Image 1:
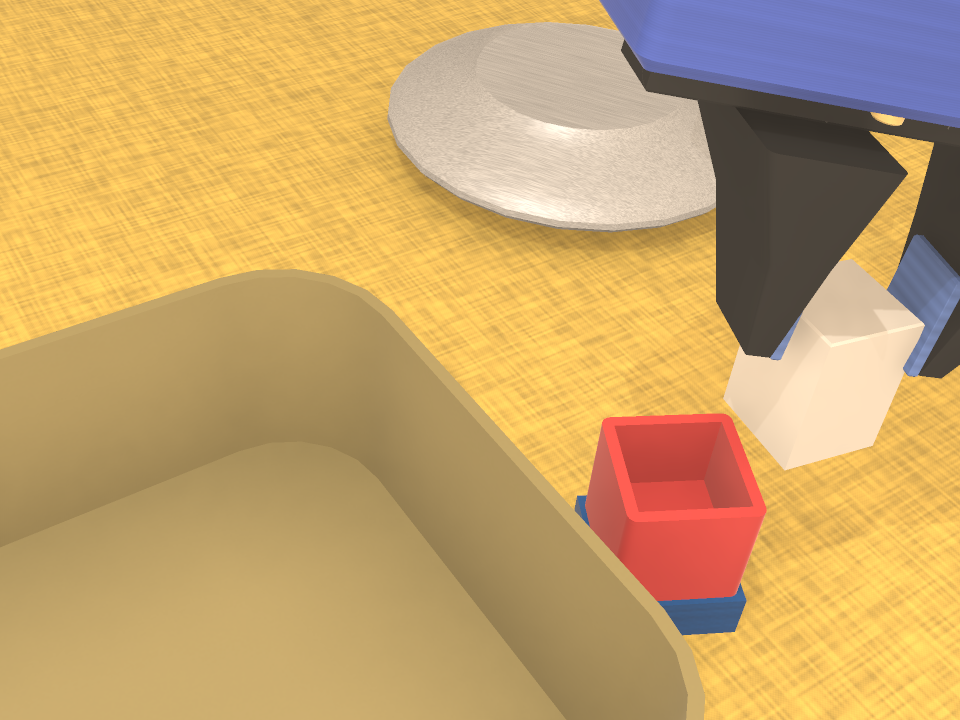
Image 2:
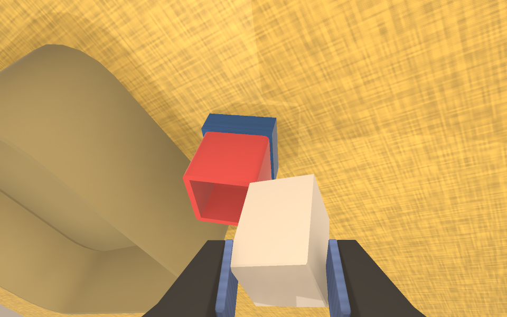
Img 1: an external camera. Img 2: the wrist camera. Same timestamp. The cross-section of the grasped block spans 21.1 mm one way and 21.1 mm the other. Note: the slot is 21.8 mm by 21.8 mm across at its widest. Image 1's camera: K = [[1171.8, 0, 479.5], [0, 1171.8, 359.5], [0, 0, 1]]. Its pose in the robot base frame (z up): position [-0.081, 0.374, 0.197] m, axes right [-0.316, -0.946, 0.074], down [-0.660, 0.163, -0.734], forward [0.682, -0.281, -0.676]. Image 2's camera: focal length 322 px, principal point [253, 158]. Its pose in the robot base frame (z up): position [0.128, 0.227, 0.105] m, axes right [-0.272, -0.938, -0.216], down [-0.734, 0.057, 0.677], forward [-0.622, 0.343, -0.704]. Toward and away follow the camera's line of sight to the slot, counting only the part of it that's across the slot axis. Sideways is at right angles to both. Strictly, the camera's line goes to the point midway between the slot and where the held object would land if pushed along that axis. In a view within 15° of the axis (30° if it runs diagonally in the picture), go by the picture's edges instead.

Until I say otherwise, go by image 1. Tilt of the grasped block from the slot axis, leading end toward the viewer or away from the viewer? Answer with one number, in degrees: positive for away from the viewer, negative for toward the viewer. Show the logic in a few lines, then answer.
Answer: If it were straight, the grasped block would be seen about 48° from end-on
It's seen about 51° from end-on
Its rear end leans 51 - 48 = 3° away from the viewer, so its leading end points toward the viewer
=> -3
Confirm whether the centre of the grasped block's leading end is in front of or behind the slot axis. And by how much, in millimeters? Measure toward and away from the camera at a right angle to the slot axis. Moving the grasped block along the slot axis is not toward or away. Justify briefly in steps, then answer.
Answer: Image 1: leading end at [796, 423], slot at [681, 464]
Image 2: leading end at [290, 200], slot at [223, 203]
Let g be the gap along the axis, d the offset away from image 1's camera, and s the offset to the right in image 1
s ≈ 18.0 mm
In image 1 it looks 14.1 mm out along the axis: 0.7 g + 0.71 d - 0.04 s = 14.1
In image 2 it looks -8.4 mm out along the axis: 0.81 g - 0.58 d + 0.08 s = -8.4
Solving: g = 1.6 mm, d = 19.3 mm
=> Behind, 19.3 mm
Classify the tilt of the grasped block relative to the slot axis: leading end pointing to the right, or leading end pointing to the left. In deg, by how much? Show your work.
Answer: Leading end at [796, 423]
30 mm back along its center line: [841, 302]
If it were straight, that would be at [839, 307]
The difference has a component of 0.8 px to the right
At about 5.76 px/mm, that's 0.8 / 5.76 = 0.1 mm
Its rear end leans asin(0.1 / 30) = 0° that way
=> 0°
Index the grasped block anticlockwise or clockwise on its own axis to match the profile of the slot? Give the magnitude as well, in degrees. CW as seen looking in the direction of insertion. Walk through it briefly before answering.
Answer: Across its leading end, its midline runs from [766, 391] to [827, 457]
Matched to the slot, that would run from [780, 389] to [813, 459]
So it's rolled about 17° anticlockwise
=> Clockwise, 17°
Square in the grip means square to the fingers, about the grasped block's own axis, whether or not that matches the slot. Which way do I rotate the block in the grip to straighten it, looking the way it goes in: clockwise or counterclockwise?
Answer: clockwise
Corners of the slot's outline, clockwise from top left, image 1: [614, 425], [721, 421], [753, 506], [638, 512]
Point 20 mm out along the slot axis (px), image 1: [703, 389]
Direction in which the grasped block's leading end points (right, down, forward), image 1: [-0.10, 0.76, 0.64]
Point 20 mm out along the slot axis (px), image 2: [205, 251]
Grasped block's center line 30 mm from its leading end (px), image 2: [278, 285]
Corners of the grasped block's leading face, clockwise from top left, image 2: [251, 182], [312, 174], [327, 217], [271, 222]
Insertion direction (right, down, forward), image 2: [0.22, -0.68, 0.70]
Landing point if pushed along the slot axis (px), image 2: [291, 196]
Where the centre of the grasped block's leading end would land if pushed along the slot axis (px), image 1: [794, 428]
